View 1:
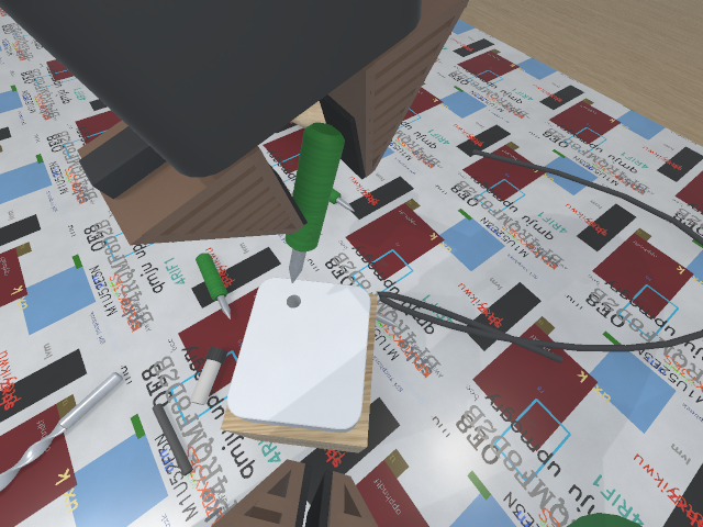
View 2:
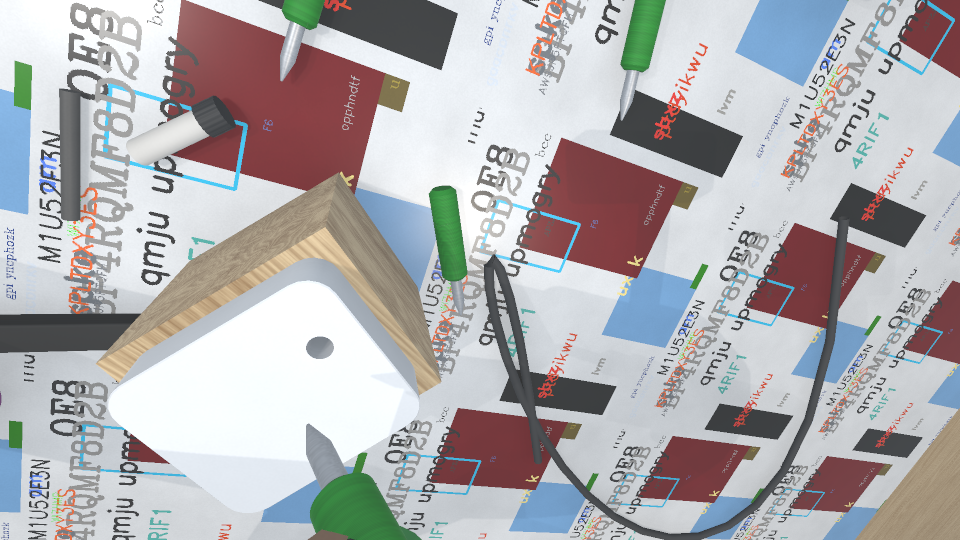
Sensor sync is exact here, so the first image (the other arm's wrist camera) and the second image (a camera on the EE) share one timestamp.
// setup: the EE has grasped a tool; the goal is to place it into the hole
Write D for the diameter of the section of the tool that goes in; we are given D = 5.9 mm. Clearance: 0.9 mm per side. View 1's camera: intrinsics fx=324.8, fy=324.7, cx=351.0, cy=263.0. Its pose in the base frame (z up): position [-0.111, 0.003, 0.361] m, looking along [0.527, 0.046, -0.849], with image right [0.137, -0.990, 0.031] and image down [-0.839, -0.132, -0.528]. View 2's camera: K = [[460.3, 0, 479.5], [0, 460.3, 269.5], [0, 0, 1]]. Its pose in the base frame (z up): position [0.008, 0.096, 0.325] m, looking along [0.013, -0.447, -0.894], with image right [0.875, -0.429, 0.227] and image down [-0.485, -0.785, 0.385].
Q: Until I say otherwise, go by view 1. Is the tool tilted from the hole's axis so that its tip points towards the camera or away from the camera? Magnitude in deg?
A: Towards, 12 degrees

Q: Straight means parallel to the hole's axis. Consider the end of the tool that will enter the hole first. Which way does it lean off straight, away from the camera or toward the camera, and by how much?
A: Toward the camera, 12°

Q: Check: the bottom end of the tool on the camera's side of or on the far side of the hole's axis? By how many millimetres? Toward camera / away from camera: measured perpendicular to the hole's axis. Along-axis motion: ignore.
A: Camera's side, 4.2 mm

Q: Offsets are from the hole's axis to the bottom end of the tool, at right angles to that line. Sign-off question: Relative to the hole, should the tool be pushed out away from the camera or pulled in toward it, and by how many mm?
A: Out away from the camera, 4.2 mm

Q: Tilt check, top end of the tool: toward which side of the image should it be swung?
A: Left
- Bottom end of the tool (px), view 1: (292, 282)
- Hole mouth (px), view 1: (293, 301)
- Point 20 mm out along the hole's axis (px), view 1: (288, 283)
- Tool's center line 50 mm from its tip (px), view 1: (313, 185)
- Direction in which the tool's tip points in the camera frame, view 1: [-0.27, 0.72, 0.64]
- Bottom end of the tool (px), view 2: (308, 425)
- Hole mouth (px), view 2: (320, 347)
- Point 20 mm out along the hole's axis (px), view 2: (313, 390)
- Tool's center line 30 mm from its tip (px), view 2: (353, 521)
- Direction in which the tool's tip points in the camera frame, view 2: [-0.57, -0.36, 0.74]
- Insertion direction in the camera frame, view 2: [-0.23, -0.39, 0.89]
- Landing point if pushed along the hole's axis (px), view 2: (318, 361)
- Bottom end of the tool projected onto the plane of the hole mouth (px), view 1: (298, 307)

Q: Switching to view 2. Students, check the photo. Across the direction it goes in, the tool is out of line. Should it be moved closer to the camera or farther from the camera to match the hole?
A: Closer
